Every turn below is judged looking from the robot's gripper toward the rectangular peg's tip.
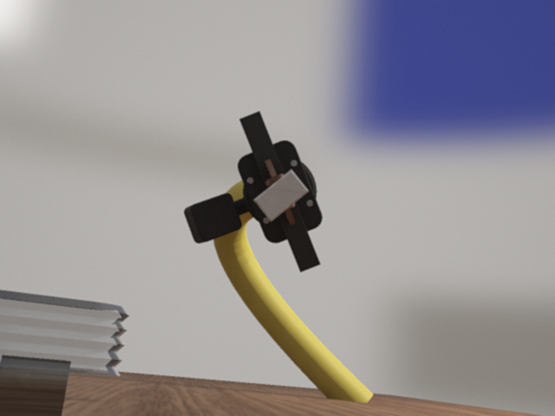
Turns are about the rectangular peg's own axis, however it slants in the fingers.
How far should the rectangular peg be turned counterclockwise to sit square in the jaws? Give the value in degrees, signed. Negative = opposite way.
17

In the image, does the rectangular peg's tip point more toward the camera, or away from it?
Toward

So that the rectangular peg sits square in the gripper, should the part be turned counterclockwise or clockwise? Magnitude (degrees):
17 deg counterclockwise
